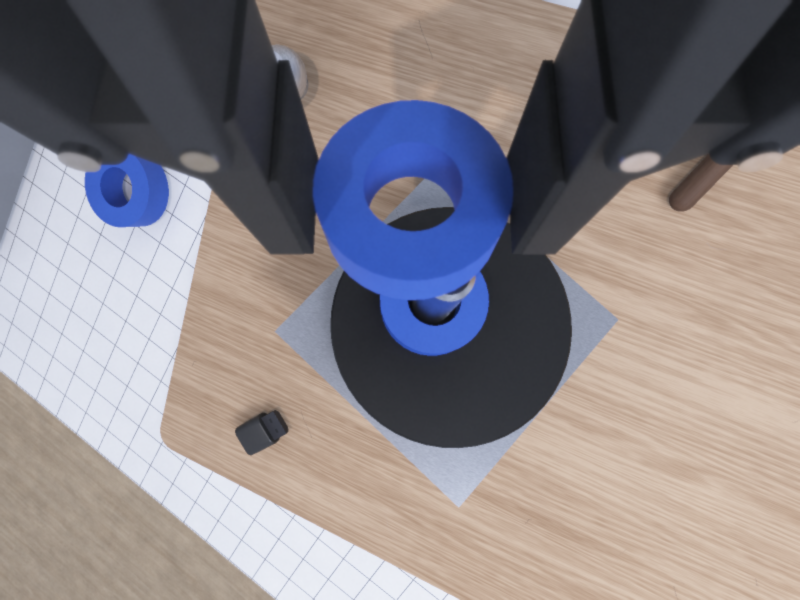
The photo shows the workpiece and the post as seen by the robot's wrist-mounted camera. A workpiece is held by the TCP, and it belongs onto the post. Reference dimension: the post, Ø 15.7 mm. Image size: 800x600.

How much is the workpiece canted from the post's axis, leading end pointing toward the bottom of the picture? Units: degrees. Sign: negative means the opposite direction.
6

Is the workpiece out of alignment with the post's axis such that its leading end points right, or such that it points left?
right

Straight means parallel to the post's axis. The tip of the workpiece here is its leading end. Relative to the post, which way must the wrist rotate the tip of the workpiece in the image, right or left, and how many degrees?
Left, 2 degrees

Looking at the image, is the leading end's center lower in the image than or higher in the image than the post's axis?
higher

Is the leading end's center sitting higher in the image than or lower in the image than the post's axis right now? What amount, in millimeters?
higher, 7.7 mm

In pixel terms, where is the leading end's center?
(411, 215)

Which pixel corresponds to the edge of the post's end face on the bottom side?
(450, 294)

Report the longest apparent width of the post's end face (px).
43 px

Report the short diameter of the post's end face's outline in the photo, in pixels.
41 px

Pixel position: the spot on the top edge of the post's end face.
(449, 252)

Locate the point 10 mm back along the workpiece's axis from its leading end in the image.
(412, 195)

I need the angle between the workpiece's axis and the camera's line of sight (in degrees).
26 degrees

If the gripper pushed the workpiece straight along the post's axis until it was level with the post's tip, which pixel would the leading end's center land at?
(406, 247)
